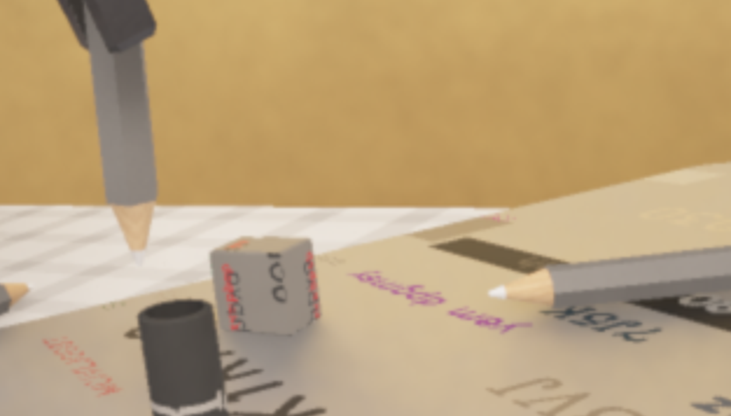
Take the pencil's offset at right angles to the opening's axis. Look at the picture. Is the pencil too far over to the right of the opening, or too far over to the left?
left
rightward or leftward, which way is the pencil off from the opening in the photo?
leftward
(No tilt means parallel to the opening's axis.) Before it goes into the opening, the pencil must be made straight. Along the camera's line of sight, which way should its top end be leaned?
Away from the camera
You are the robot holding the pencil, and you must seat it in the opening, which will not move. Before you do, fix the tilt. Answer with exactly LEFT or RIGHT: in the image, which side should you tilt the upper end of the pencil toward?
LEFT
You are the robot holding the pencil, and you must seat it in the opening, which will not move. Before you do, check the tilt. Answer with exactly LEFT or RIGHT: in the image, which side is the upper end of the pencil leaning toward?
RIGHT
